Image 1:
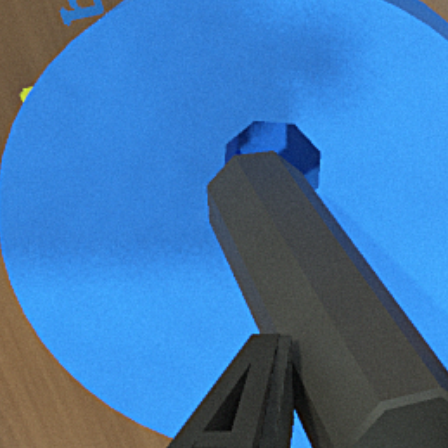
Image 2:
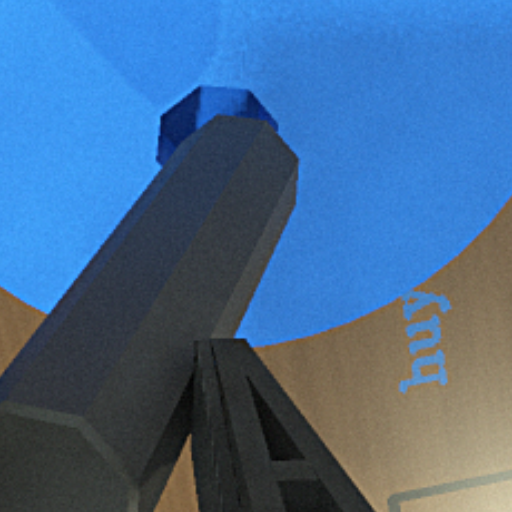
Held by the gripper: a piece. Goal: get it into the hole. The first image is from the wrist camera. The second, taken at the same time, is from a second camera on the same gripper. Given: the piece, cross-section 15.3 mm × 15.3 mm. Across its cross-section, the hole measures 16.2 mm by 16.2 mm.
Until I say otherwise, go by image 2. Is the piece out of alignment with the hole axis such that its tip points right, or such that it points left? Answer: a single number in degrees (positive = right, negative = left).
19.0
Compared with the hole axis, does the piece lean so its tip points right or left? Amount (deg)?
Right, 19.0°
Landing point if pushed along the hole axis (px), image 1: (262,169)
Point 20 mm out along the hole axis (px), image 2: (234,207)
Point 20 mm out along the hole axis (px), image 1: (258,215)
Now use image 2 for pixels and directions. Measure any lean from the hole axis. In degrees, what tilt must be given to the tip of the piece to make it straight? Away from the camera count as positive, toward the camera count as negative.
-7.2°
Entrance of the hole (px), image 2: (217,142)
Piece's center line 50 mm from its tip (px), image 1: (356,367)
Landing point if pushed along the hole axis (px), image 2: (229,138)
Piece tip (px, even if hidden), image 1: (254,195)
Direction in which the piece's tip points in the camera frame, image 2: [0.29, -0.33, 0.90]
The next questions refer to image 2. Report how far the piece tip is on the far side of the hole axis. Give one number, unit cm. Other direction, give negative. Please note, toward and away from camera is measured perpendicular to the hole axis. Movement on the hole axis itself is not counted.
-0.01
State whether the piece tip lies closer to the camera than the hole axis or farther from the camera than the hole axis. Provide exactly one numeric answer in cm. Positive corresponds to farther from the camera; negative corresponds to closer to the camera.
-0.01
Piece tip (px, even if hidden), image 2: (239,171)
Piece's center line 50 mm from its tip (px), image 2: (112,379)
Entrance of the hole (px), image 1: (272,166)
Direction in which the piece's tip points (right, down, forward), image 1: [-0.40, -0.36, 0.84]
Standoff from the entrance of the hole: 1.09 cm
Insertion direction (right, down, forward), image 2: [-0.06, -0.37, 0.93]
